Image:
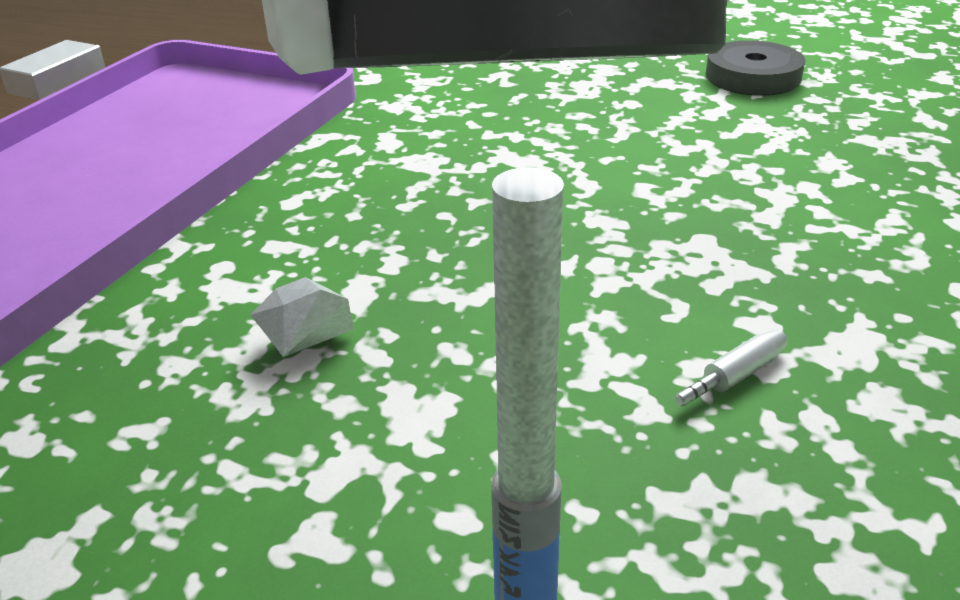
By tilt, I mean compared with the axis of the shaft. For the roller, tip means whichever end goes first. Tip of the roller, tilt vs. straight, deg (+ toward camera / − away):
21.2°
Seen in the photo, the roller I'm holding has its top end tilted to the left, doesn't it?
Yes
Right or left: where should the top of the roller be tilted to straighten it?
right
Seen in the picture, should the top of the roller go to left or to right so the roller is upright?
right
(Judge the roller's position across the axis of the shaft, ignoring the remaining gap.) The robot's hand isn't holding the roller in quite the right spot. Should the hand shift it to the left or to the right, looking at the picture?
It should shift it to the right.
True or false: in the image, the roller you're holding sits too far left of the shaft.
True
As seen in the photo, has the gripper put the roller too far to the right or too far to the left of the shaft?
It has put it too far to the left.
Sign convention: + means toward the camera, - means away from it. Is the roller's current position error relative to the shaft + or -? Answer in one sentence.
The error is +.
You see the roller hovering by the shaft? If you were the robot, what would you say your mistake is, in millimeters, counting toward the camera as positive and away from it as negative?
+5.3 mm
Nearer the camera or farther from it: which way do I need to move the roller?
Farther from it.
